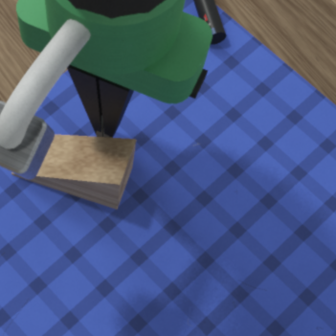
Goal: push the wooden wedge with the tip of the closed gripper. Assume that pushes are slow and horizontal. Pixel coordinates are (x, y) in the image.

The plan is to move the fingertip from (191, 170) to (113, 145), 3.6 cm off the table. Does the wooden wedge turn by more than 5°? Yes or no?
Yes
